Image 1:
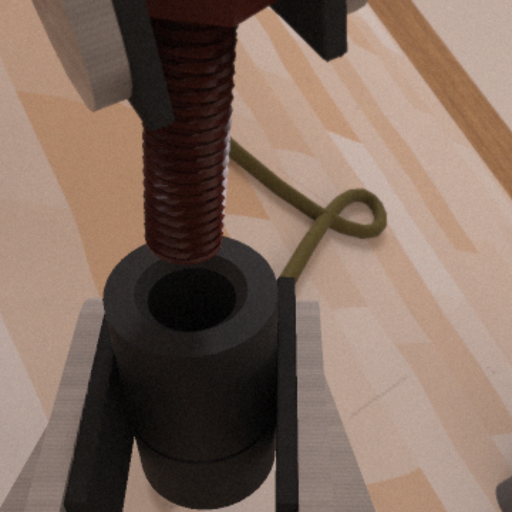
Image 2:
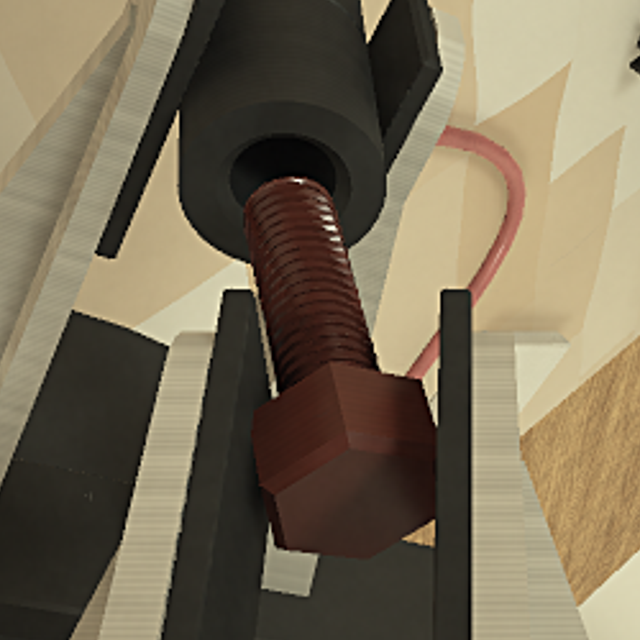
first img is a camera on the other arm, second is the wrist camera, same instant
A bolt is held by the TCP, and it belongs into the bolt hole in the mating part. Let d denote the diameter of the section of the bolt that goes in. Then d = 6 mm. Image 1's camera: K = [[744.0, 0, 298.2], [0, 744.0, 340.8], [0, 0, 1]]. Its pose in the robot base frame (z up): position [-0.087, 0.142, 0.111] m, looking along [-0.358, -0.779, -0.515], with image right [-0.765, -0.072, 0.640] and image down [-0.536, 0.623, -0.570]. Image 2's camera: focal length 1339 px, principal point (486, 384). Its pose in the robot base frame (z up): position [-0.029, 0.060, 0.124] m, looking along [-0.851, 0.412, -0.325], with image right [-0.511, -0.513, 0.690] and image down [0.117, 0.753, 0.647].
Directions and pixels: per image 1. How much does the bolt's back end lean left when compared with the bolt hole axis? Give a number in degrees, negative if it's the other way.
-6
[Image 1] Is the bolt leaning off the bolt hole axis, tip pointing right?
No
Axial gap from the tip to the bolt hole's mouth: 0.4 cm
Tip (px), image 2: (288, 211)
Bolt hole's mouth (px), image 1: (191, 290)
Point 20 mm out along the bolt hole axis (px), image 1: (165, 53)
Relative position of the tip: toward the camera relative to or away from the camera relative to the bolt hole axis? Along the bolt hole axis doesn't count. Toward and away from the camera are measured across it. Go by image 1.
Away
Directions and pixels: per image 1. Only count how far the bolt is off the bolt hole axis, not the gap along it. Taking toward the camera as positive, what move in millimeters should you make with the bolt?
1 mm
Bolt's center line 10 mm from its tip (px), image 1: (186, 125)
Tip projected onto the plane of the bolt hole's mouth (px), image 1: (188, 279)
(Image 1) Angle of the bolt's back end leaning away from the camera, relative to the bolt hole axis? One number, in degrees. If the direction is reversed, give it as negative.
1
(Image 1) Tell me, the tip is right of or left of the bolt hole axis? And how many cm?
0.0 cm
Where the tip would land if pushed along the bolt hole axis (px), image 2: (286, 173)
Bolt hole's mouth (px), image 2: (283, 189)
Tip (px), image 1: (183, 241)
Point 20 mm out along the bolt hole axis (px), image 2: (297, 406)
